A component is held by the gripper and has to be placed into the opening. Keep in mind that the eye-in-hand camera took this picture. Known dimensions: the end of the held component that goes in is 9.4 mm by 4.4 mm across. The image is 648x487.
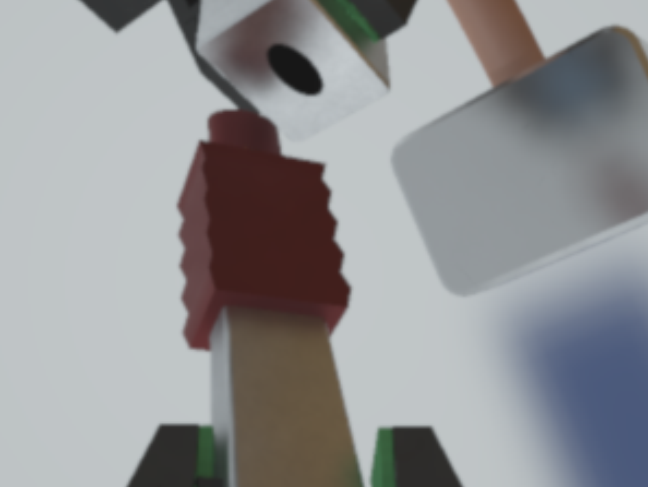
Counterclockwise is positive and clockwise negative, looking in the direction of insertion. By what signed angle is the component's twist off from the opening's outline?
+33°
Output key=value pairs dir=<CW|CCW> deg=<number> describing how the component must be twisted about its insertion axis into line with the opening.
dir=CW deg=33
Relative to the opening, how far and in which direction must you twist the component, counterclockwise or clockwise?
Twist it 33° clockwise.
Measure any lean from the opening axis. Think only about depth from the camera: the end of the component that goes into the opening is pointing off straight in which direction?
Away from the camera
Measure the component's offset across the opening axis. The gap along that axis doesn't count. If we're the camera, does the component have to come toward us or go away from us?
toward us
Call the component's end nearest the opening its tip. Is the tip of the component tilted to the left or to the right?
The tip is tilted to the left.
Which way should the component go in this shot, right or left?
It should go right.
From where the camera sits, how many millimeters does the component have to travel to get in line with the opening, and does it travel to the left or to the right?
6 mm, to the right
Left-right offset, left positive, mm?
6 mm
